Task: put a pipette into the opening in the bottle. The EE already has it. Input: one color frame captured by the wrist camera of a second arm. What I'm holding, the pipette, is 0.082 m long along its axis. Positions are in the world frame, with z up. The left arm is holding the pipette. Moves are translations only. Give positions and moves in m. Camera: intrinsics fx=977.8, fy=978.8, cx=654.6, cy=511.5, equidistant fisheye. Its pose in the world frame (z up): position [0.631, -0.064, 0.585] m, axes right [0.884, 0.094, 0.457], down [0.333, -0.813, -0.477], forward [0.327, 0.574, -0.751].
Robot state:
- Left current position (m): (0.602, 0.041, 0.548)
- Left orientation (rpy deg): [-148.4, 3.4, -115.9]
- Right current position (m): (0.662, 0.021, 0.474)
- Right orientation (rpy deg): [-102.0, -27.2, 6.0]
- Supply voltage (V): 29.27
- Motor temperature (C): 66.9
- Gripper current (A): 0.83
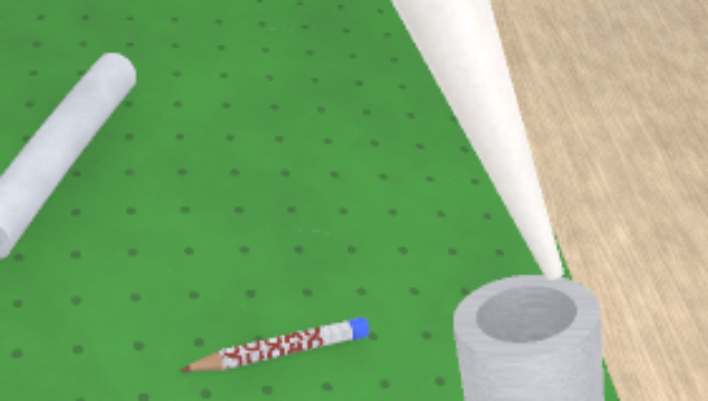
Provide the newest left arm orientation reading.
[-148.4, 3.4, -115.9]
